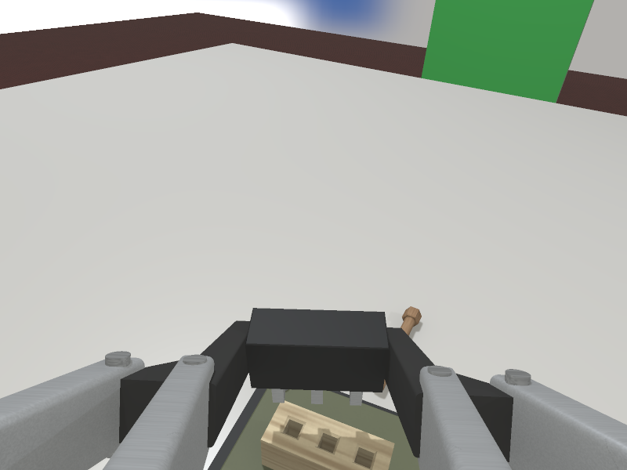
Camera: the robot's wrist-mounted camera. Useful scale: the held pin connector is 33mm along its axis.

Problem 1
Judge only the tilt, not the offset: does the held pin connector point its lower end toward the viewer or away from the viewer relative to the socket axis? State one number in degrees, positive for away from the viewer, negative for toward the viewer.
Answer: 2.1

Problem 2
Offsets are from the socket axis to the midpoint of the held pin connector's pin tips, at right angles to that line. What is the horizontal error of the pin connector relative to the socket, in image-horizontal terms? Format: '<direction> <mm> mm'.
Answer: left 5 mm

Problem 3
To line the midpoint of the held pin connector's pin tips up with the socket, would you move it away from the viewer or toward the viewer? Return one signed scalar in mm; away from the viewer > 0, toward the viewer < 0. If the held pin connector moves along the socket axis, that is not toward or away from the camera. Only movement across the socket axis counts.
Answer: -7

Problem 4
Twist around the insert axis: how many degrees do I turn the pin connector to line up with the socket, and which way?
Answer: 19.4°, clockwise

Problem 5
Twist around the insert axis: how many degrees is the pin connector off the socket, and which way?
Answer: 19.4°, counterclockwise

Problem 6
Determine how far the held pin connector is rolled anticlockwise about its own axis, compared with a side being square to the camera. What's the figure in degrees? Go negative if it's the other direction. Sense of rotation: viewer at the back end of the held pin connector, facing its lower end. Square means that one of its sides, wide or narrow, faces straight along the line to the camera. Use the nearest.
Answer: -1.6
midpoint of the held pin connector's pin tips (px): [317, 398]
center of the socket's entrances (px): [328, 441]
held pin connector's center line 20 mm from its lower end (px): [317, 358]
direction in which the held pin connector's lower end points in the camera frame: [-0.01, 0.81, 0.59]
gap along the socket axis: 11 mm
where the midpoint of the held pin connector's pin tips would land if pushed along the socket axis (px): [315, 419]
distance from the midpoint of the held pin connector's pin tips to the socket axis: 8 mm
